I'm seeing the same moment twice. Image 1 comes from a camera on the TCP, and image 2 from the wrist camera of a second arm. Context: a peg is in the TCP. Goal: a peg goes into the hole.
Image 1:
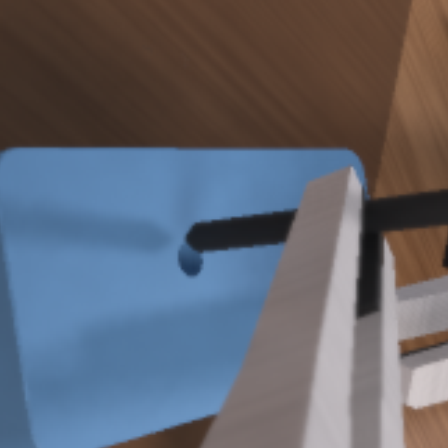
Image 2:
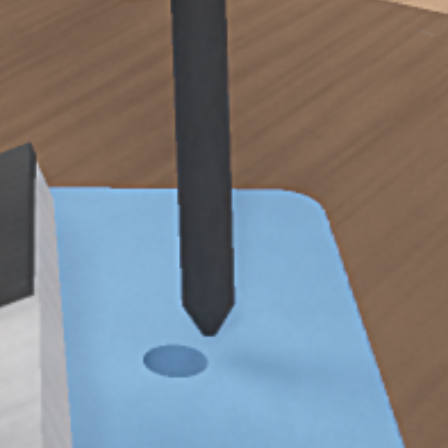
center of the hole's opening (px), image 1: [190, 258]
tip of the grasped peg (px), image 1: [188, 238]
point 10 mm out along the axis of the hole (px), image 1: [239, 249]
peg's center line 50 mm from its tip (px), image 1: [440, 208]
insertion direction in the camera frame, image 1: [-0.86, 0.18, 0.47]
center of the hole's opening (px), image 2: [175, 360]
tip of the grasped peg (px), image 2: [209, 334]
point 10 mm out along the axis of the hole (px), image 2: [180, 260]
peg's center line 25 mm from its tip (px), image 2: [200, 61]
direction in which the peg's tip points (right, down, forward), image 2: [0.04, 0.98, 0.21]
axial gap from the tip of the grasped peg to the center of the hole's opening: 0.2 cm
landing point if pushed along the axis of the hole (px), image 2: [208, 350]
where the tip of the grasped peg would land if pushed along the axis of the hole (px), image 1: [179, 240]

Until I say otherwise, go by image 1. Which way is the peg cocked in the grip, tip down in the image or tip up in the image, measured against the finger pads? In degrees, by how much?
0°

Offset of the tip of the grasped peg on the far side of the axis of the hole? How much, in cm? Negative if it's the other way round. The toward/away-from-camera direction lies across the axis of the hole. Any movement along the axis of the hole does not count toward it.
-0.2

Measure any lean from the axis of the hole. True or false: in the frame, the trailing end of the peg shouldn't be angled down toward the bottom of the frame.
True

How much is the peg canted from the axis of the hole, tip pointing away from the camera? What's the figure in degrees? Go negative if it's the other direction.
9

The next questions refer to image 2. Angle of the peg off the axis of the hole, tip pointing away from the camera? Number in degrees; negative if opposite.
-8

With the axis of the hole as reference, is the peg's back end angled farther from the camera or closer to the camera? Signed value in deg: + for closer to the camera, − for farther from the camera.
-8

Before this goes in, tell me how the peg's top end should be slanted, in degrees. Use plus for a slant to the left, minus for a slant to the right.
-5°
